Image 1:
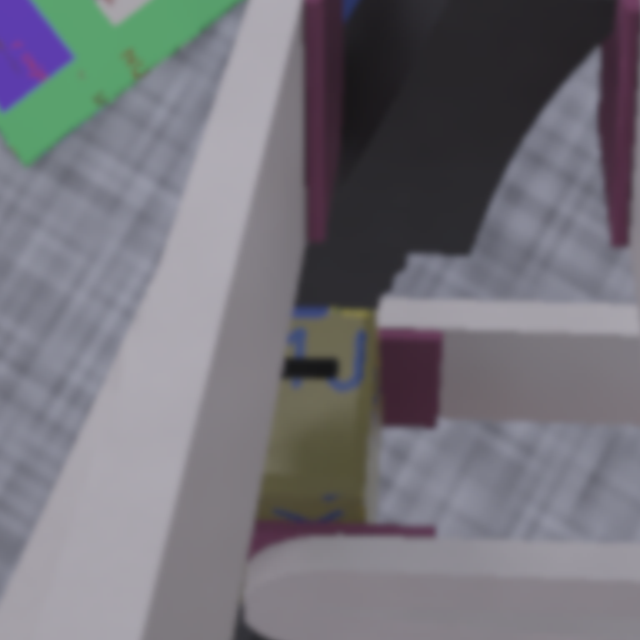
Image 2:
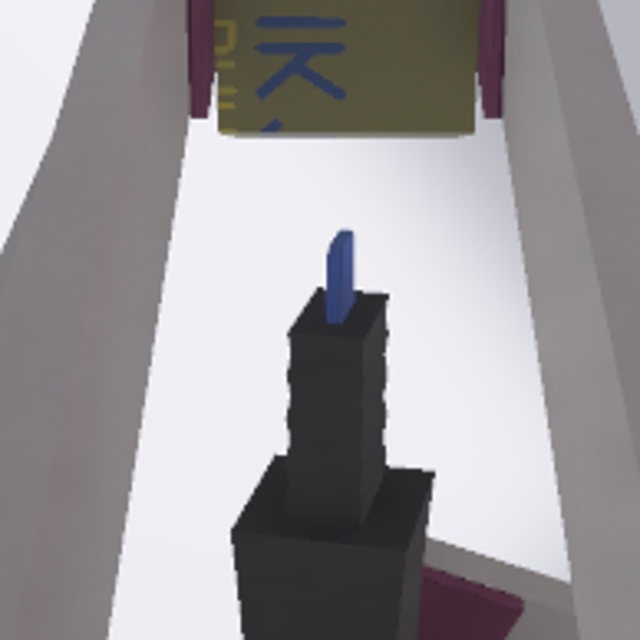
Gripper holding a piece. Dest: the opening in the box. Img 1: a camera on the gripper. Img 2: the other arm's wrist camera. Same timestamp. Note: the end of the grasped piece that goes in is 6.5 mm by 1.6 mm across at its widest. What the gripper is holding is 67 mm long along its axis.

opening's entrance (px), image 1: (306, 367)
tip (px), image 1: (296, 311)
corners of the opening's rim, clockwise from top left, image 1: (275, 357), (338, 358), (336, 378), (273, 377)
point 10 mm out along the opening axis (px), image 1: (301, 322)
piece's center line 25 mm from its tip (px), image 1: (371, 185)
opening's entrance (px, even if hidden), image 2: (316, 100)
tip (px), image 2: (341, 238)
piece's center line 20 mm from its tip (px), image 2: (337, 436)
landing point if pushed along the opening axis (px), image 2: (341, 99)
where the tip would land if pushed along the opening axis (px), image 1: (303, 386)
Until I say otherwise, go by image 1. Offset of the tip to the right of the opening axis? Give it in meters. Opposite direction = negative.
-0.0005
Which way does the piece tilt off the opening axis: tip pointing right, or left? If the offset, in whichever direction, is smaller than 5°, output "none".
left
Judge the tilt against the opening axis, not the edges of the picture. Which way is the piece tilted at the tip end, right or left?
Left
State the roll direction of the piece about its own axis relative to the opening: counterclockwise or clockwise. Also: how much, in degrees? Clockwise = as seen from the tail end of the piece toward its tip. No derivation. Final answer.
12° counterclockwise
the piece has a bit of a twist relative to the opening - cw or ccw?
ccw
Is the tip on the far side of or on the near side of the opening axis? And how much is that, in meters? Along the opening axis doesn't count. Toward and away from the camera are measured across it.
0.0024 m to the near side
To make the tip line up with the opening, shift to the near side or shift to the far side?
far side
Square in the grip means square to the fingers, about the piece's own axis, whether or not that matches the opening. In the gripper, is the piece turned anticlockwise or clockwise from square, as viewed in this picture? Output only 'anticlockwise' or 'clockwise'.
anticlockwise
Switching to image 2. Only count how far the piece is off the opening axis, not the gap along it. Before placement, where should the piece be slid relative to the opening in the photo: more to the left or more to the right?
It should be slid more to the left.
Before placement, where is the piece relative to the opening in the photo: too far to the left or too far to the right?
It's too far to the right.
